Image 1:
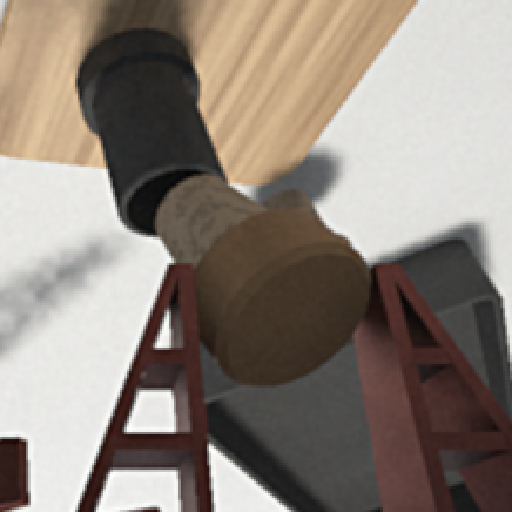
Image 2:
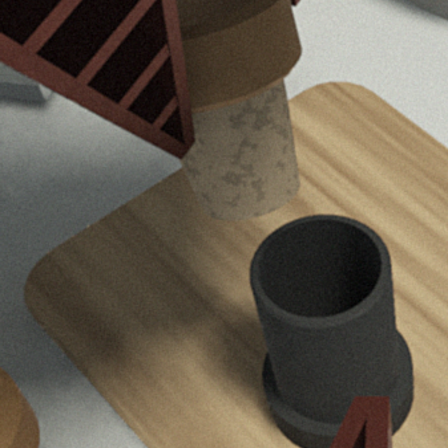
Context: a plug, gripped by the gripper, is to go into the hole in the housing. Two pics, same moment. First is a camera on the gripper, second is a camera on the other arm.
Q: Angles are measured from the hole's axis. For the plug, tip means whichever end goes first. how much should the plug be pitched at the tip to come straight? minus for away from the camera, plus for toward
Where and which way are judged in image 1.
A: +12°

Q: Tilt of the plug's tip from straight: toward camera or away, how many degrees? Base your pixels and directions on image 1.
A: Away, 12°

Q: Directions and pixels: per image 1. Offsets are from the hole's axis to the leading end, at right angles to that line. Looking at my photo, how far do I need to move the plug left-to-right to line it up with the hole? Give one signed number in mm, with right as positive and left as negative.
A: -2.5 mm

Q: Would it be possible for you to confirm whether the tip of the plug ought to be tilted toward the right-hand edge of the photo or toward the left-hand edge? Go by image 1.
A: It ought to be tilted toward the right-hand edge.

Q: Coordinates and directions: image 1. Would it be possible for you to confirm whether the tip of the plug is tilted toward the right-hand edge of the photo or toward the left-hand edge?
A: It is tilted toward the left-hand edge.

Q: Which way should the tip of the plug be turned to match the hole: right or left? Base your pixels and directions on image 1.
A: Right

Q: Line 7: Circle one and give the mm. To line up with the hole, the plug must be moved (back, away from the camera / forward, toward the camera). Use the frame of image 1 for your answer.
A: Back, away from the camera, 8.4 mm
